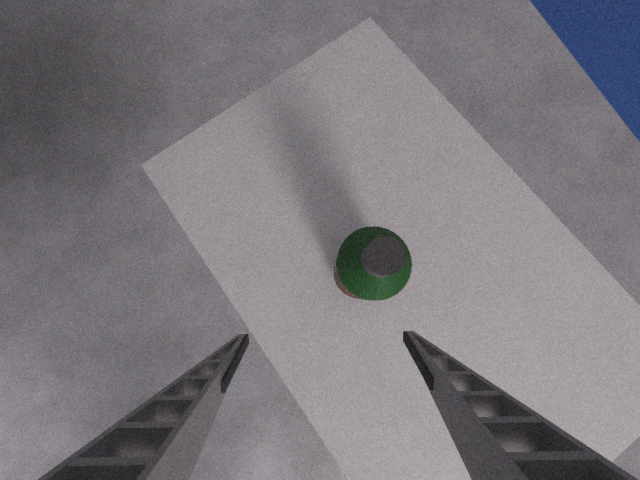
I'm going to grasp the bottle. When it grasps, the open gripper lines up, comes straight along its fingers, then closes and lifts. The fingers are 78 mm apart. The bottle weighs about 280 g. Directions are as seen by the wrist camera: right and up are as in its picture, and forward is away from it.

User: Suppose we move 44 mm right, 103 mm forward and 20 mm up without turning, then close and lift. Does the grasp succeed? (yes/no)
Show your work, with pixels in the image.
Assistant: Open fingertips: [329, 274] and [419, 273]
Their height above the table: 102 mm
Way in: clear.
The fingers overlap it by 25 mm from their tips.
Width at the pads: 61 mm
Once gripped, the pads press on it about 10° from head-on.
Weight: about 280 g
Center of mass: [366, 267]
The pads can hold that.
Answer: yes

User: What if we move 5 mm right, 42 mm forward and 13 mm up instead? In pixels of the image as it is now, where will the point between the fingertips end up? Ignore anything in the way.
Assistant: [332, 295]

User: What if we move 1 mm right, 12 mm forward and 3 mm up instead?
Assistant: [327, 324]

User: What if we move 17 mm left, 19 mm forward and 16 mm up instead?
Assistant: [295, 297]

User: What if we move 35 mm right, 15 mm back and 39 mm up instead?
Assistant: [403, 262]
